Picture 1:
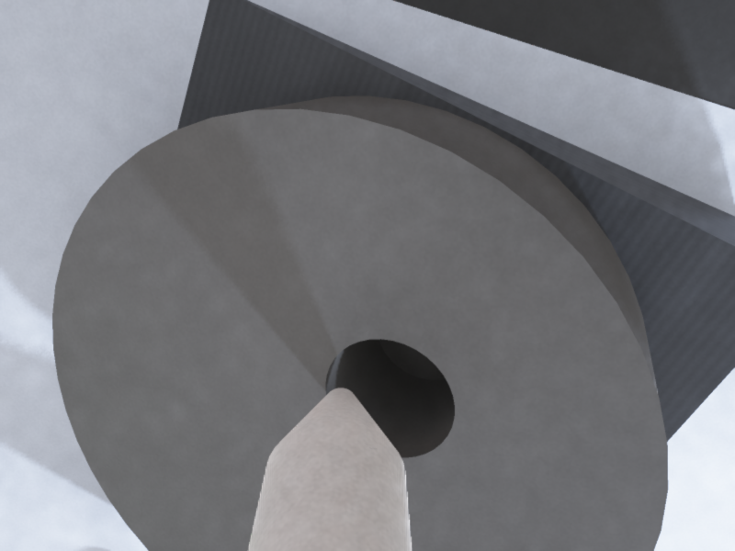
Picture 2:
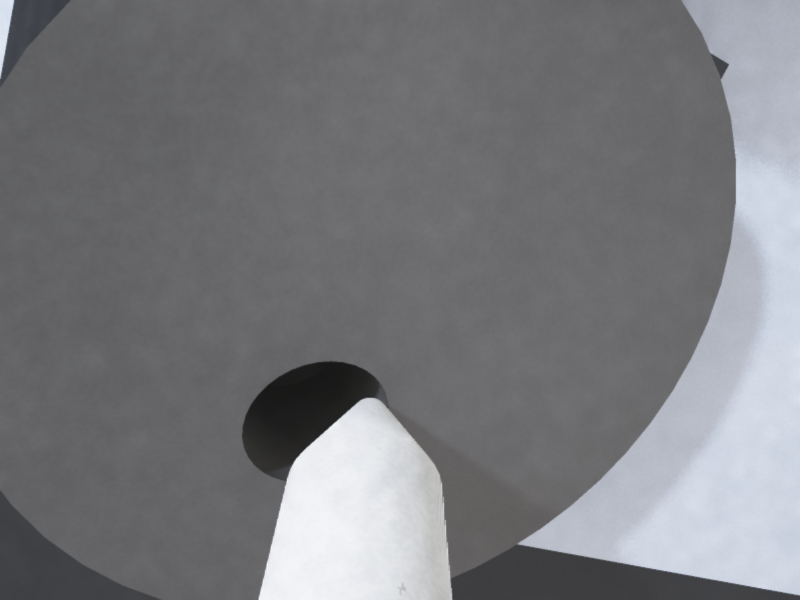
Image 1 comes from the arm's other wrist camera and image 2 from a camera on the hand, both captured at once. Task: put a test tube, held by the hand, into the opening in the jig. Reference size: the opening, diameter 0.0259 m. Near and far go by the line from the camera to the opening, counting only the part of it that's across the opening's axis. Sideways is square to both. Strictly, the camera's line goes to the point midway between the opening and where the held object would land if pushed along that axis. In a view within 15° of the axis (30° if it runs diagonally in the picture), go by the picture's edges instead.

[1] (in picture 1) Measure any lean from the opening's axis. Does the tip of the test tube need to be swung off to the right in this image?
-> Yes.
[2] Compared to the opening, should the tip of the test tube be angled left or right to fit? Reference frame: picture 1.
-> Right.
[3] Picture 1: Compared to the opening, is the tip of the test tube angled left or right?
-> Left.
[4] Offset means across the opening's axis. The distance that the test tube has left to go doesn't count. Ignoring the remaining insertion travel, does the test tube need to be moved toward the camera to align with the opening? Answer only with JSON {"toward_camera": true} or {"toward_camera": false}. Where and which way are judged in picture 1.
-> {"toward_camera": true}
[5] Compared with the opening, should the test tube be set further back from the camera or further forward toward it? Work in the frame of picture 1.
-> Further forward
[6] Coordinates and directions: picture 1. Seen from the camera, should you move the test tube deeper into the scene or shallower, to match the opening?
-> Shallower
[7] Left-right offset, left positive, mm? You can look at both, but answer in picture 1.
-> 7.6 mm
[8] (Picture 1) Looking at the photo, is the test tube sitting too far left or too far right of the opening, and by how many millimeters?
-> Too far left, 7.6 mm
